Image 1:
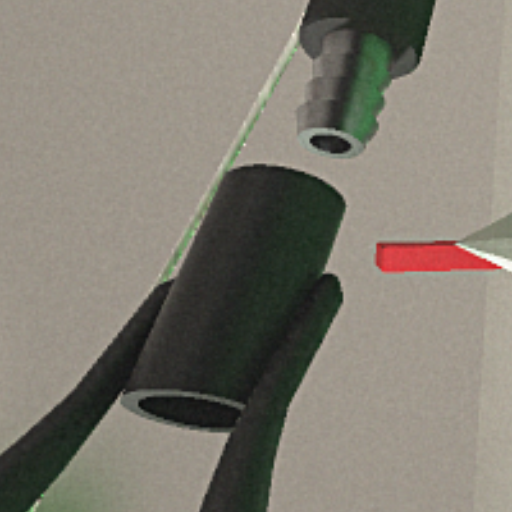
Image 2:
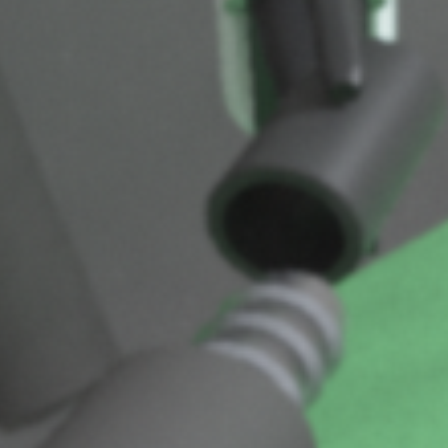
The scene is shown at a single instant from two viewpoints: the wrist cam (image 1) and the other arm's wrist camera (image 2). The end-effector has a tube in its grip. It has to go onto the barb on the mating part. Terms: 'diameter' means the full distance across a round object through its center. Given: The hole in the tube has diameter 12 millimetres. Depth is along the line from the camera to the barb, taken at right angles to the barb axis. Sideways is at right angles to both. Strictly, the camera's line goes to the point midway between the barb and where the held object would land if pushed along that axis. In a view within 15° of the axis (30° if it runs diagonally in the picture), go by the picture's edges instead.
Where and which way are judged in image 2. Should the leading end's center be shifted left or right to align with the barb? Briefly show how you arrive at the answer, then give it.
Leading end at (284, 232), barb at (299, 312)
Gap along the axis ≈ 11.2 mm
Pushed straight on, it lands at (229, 297)
Its miss has a component of 64.4 px left
Scale that way ≈ 11.25 px/mm
Offset = 64.4 / 11.25 = 5.7 mm
=> Right

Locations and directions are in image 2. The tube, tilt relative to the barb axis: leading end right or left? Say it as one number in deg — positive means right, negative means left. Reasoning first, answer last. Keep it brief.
Leading end at (284, 232)
20 mm back along its center line: (354, 129)
If it were straight, that would be at (364, 136)
The difference has a component of 12.1 px left
At about 9.33 px/mm, that's 12.1 / 9.33 = 1.3 mm
Its tail end leans asin(1.3 / 20) = 4° that way, so its leading end points right
=> 4
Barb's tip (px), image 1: (330, 143)
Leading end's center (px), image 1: (285, 193)
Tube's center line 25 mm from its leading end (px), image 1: (207, 386)
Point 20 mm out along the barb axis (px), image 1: (289, 276)
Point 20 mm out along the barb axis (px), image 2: (383, 201)
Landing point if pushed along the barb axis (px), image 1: (309, 121)

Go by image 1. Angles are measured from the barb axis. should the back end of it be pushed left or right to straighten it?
right
